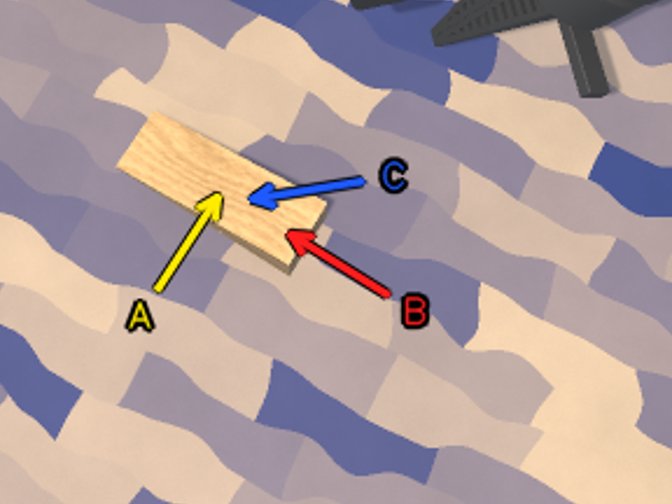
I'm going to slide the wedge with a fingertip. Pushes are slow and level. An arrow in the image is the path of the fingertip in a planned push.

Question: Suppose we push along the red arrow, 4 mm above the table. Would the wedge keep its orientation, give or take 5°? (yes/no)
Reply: yes
